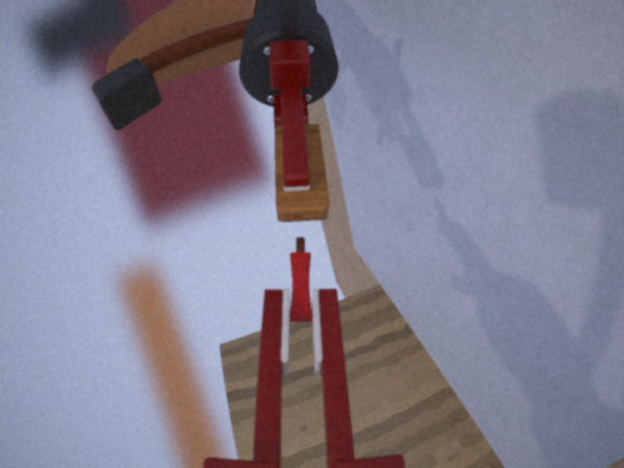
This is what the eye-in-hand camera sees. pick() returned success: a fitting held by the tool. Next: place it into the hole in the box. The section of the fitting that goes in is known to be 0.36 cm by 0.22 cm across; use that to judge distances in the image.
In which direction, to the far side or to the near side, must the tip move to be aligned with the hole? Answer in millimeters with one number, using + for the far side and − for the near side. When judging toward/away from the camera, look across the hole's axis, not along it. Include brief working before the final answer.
Tip at (300, 238), hole at (298, 216)
Gap along the axis ≈ 5.9 mm
Pushed straight in, it lands at (299, 225)
Its miss has a component of 8.7 px to the far side
Scale that way ≈ 1.35 px/mm
Offset = 8.7 / 1.35 = 6.4 mm
Final answer: -6.4
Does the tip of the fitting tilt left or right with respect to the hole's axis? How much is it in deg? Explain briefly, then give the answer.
Tip at (300, 238)
30 mm back along its center line: (301, 312)
If it were straight, that would be at (305, 312)
The difference has a component of 4.8 px left
At about 2.85 px/mm, that's 4.8 / 2.85 = 1.7 mm
Its back end leans asin(1.7 / 30) = 3° that way, so its tip points right
Final answer: Right, 3°
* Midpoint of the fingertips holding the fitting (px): (300, 295)
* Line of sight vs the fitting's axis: 59°
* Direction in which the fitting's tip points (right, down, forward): [-0.03, -0.85, 0.53]
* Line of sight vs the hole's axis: 57°
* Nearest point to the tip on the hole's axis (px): (299, 230)
